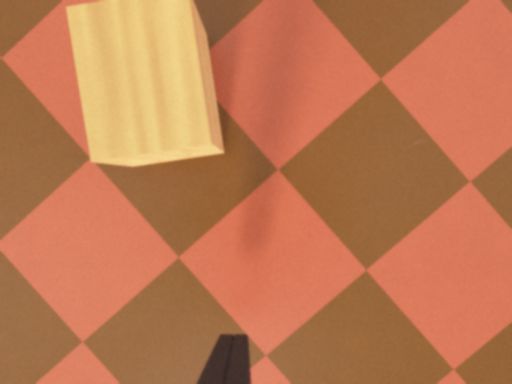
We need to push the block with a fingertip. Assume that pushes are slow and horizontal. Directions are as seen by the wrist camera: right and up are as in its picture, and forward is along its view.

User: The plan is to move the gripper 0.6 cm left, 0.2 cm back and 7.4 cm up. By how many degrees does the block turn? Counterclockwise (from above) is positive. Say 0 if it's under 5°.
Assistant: 15
